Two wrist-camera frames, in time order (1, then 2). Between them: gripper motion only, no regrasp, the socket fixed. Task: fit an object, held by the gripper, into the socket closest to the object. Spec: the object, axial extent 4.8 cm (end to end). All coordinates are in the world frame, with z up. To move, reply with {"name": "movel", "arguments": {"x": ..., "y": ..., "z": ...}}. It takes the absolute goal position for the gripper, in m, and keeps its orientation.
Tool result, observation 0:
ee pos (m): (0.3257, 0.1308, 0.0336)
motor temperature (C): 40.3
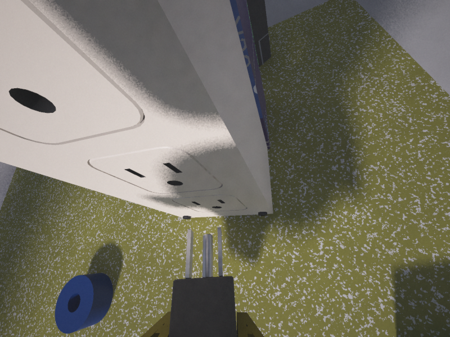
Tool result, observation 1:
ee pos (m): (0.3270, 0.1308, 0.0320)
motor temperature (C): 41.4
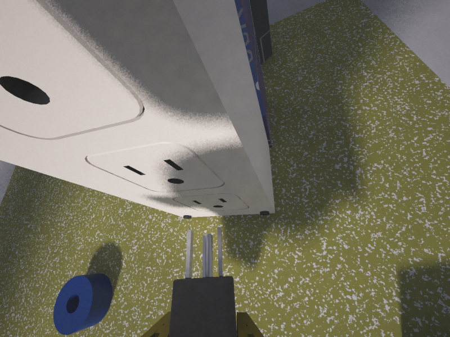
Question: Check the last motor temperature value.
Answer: 41.4 C

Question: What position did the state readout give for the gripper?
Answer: (0.3270, 0.1308, 0.0320)
